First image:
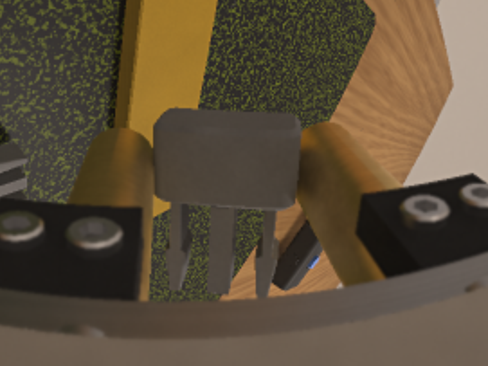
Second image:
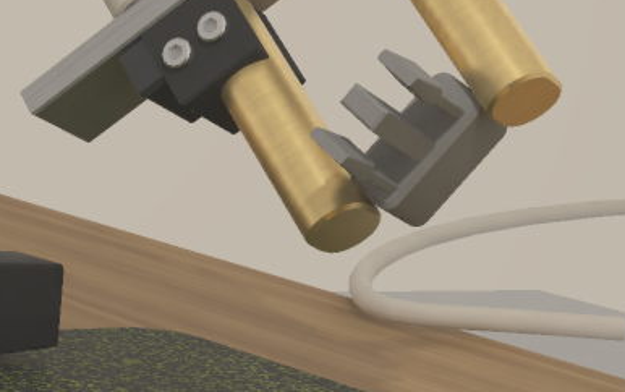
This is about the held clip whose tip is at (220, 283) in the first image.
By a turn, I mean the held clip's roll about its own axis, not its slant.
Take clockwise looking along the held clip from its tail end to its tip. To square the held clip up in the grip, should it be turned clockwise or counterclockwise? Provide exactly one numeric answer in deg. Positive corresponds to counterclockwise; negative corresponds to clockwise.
14
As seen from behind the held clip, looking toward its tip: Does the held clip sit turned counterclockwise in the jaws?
No
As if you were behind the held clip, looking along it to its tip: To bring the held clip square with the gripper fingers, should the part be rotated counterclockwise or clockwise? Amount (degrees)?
14° counterclockwise
